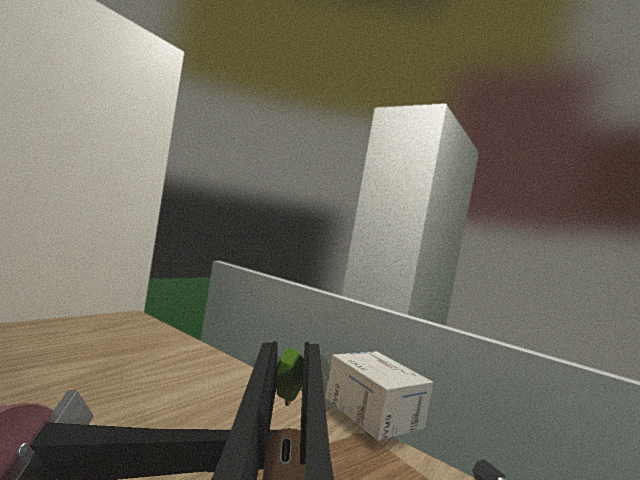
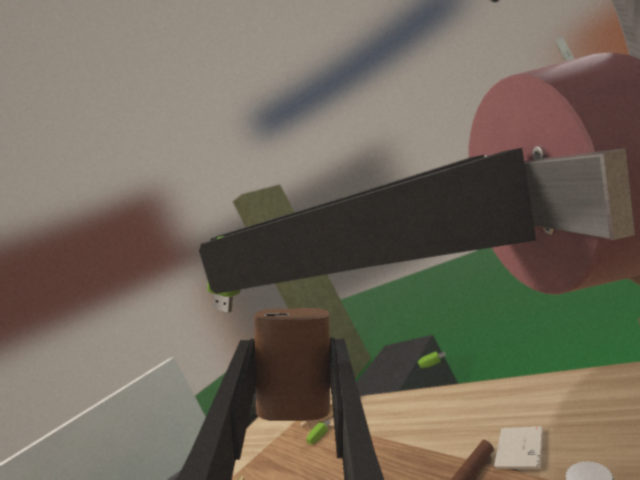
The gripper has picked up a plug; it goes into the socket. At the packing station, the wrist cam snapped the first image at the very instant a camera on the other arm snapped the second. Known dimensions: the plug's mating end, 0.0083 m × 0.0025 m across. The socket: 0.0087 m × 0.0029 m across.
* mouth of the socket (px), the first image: (285, 450)
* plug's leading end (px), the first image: (290, 397)
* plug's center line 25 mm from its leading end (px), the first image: (289, 360)
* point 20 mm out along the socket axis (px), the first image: (290, 415)
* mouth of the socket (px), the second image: (276, 314)
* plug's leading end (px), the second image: (222, 309)
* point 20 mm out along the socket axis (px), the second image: (275, 262)
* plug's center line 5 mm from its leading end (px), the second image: (223, 297)
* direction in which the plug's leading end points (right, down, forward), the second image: [-0.11, 0.98, 0.15]
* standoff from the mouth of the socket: 2.1 mm
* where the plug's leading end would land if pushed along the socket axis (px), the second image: (222, 315)
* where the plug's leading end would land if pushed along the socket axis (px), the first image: (290, 400)
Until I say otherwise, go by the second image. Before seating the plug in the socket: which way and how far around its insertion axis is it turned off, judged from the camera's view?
clockwise 24.2°
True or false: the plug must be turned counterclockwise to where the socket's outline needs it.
True
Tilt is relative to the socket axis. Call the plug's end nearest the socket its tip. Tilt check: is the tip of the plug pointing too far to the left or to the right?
left
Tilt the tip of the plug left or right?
Right
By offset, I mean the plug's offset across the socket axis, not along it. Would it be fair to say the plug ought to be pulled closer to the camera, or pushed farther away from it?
pulled
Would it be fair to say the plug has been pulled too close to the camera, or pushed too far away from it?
pushed
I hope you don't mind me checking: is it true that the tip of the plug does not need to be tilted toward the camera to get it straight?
No
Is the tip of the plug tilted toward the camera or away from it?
away
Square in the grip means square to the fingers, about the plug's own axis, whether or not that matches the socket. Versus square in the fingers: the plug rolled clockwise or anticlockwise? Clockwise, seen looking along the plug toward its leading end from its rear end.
clockwise
